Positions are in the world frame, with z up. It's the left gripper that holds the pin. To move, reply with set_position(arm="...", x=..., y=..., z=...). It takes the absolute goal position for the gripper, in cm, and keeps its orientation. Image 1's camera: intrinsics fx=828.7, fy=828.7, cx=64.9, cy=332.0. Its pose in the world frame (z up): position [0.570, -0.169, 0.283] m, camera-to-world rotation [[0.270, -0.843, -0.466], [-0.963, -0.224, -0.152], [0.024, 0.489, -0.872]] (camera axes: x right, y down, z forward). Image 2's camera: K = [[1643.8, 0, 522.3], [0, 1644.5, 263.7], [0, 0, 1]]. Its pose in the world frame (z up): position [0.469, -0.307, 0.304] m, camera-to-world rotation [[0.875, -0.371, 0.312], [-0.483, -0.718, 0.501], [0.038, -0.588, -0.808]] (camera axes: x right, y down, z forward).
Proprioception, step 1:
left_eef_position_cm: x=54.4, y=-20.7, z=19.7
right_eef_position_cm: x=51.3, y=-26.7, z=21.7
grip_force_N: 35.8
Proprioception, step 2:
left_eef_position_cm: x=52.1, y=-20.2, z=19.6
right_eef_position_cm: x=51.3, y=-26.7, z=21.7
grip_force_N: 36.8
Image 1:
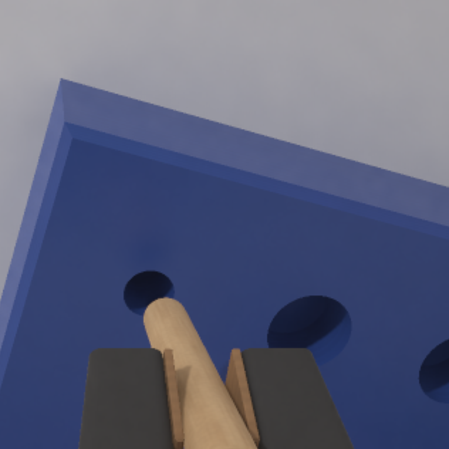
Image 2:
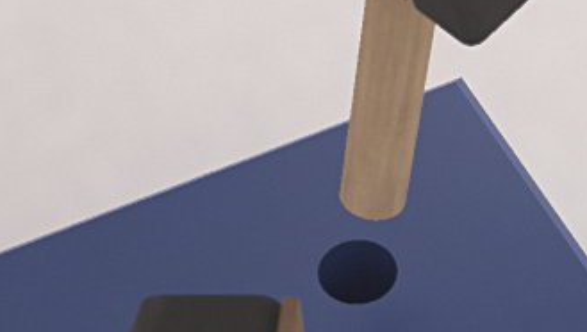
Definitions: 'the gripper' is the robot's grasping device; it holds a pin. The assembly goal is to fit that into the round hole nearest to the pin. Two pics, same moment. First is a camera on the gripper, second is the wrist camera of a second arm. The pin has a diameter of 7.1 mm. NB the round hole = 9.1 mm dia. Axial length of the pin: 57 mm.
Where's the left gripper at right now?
x=52.1, y=-20.2, z=19.6

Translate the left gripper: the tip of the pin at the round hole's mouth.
set_position(arm="left", x=51.9, y=-20.1, z=18.3)
